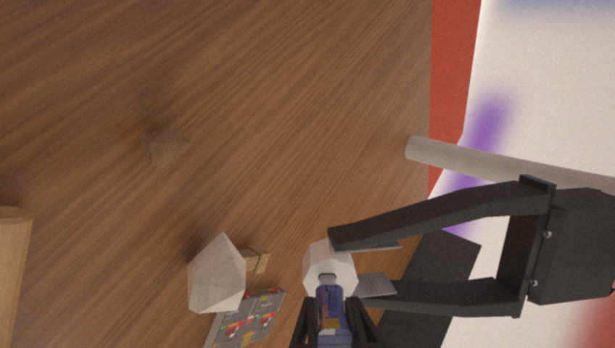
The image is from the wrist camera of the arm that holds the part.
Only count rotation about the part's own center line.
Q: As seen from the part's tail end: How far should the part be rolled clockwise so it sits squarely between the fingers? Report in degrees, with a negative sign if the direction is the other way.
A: 0
